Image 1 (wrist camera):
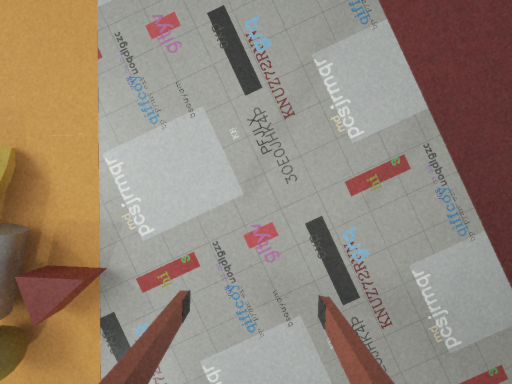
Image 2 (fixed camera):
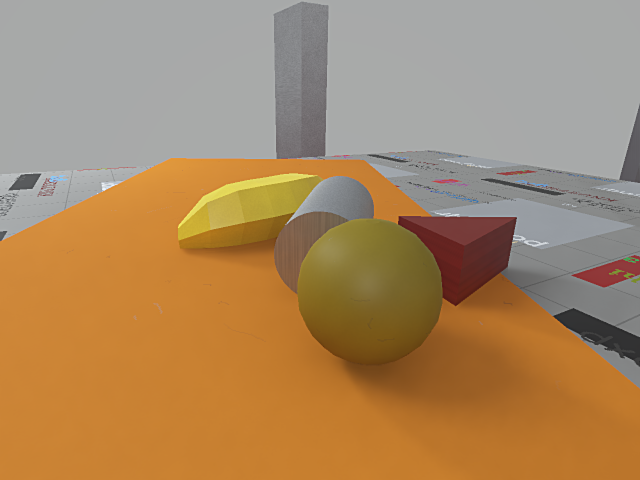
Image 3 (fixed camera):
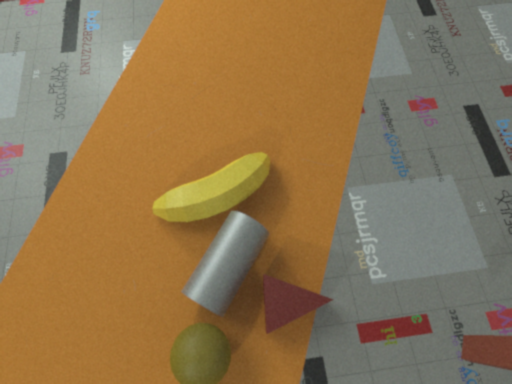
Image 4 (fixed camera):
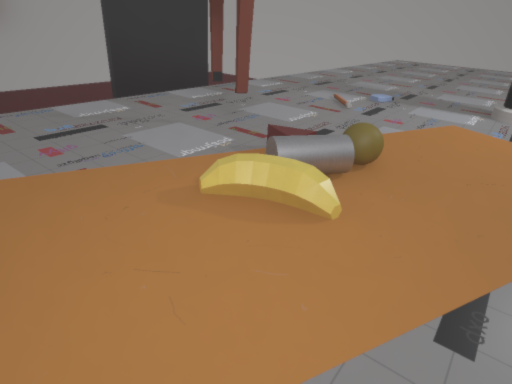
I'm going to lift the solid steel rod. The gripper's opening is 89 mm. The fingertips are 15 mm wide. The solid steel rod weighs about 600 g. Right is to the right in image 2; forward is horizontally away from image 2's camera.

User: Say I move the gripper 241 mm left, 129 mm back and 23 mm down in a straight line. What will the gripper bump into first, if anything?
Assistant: The ball
